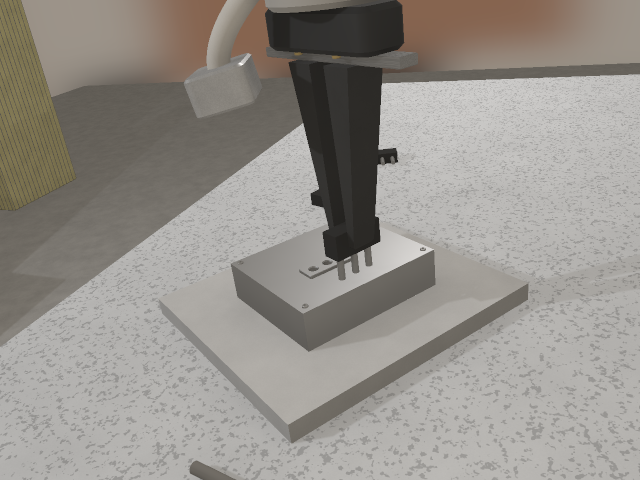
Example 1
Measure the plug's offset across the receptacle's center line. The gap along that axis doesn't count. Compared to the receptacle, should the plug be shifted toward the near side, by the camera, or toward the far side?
Toward the far side, 21.7 mm.

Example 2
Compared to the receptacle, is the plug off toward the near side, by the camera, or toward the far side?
Toward the near side, 21.7 mm.

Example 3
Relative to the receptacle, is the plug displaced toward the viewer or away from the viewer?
Toward the viewer

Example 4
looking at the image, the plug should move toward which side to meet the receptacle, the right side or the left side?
the left side
